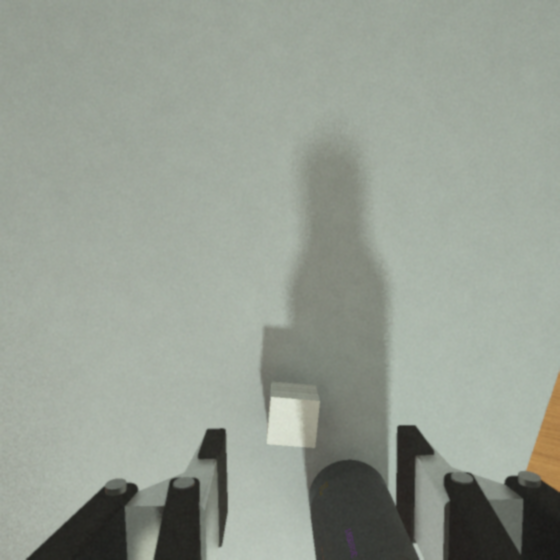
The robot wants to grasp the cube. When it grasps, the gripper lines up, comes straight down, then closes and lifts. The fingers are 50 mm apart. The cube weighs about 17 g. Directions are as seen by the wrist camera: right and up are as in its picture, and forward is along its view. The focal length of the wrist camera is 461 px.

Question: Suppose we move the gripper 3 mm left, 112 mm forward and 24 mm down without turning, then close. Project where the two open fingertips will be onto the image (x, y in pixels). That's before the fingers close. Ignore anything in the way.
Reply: (245, 428) and (338, 426)

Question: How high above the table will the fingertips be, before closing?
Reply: 30 mm

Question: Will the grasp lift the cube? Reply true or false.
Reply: false
